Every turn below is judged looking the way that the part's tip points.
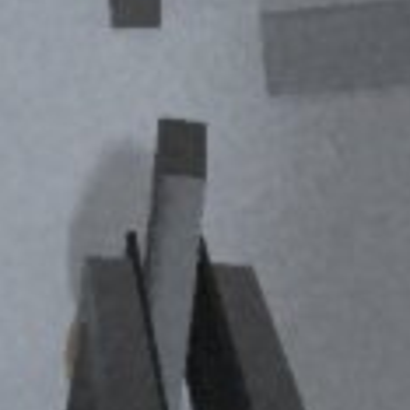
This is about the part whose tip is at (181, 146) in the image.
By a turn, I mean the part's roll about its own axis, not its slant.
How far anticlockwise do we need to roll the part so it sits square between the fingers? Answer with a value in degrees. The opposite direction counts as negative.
-9

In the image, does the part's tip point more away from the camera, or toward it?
toward
